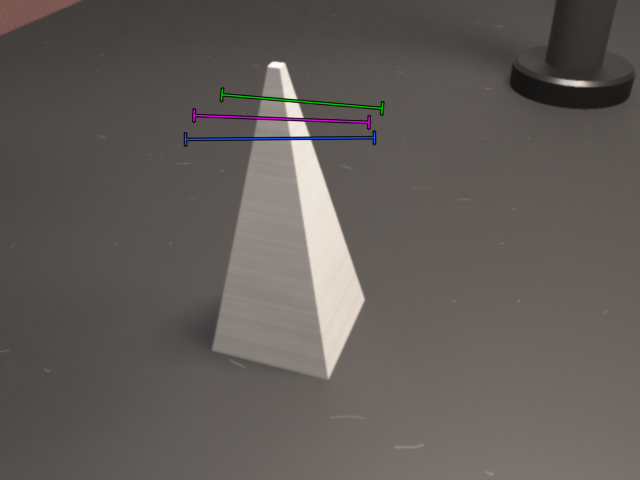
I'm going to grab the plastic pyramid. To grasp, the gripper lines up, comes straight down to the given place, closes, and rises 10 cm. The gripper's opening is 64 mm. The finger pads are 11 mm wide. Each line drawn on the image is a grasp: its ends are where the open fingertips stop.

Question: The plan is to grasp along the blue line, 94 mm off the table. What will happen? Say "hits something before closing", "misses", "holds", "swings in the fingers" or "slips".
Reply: slips
